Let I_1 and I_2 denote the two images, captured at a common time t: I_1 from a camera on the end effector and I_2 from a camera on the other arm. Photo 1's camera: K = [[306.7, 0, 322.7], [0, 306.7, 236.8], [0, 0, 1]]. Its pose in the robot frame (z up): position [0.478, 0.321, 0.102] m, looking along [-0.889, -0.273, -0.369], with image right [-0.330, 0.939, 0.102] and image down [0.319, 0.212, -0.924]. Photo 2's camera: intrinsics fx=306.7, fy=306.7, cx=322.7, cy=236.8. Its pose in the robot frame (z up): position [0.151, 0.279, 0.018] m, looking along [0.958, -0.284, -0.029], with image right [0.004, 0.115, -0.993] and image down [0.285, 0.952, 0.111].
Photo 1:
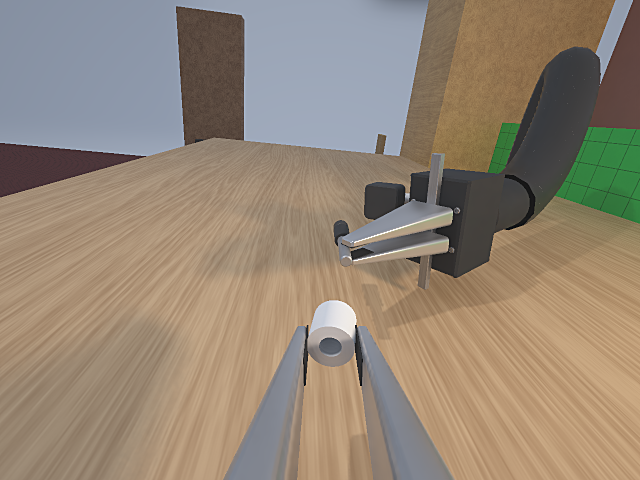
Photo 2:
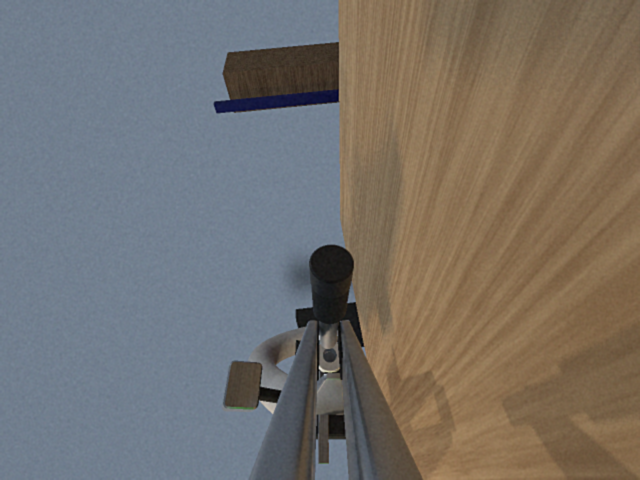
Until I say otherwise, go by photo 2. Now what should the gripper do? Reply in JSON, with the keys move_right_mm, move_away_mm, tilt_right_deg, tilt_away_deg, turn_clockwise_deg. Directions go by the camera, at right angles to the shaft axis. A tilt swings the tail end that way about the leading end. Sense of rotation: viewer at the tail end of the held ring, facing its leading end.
{"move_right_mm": -1.3, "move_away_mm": -8.8, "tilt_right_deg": 1, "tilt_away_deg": -7, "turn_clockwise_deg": 0}
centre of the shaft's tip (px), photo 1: (346,261)
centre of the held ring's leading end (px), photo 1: (335,318)
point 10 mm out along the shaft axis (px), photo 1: (347,268)
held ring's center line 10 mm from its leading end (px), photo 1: (332,332)
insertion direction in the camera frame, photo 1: [0.01, -0.33, 0.94]
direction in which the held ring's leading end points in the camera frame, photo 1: [0.13, -0.33, 0.94]
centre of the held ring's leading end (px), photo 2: (329,355)
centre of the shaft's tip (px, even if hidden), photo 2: (328,340)
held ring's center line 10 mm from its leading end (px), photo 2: (329,357)
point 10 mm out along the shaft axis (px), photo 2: (327,347)
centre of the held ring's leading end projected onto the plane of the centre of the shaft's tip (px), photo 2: (331,323)
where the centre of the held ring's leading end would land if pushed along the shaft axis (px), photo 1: (332,264)
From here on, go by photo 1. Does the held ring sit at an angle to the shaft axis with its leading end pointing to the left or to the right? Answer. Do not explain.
right
